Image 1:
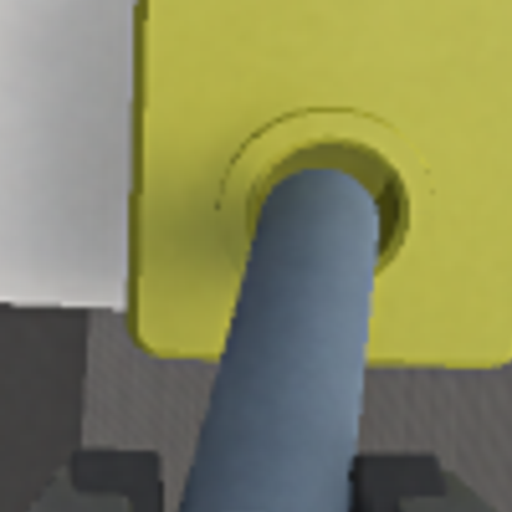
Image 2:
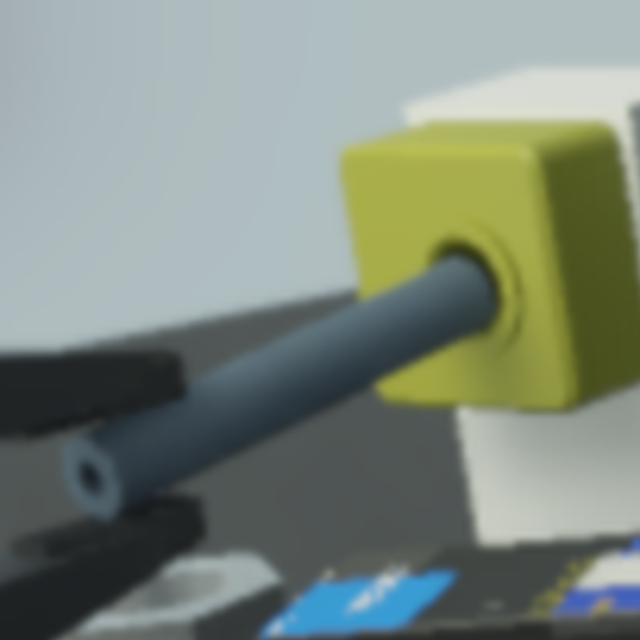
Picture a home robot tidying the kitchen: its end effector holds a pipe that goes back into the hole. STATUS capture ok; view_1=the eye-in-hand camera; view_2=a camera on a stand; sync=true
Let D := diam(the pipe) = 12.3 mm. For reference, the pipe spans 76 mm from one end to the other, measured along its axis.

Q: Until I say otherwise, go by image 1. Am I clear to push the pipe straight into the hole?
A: Not yet. Swing the pipe's back end 5 degrees right, pivoting on its tip. Shift the pipe 1.0 mm right. Then slide it straight in.
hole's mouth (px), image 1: (327, 215)
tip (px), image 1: (318, 224)
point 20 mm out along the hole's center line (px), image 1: (334, 287)
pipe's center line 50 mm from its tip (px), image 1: (279, 434)
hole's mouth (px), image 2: (463, 289)
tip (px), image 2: (465, 295)
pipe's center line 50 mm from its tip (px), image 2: (226, 412)
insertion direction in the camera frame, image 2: [0.59, -0.26, 0.77]
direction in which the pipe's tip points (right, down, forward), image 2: [0.58, -0.34, 0.74]
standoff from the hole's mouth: 0.7 mm
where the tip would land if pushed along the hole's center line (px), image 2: (468, 294)
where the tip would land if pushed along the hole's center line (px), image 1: (318, 222)
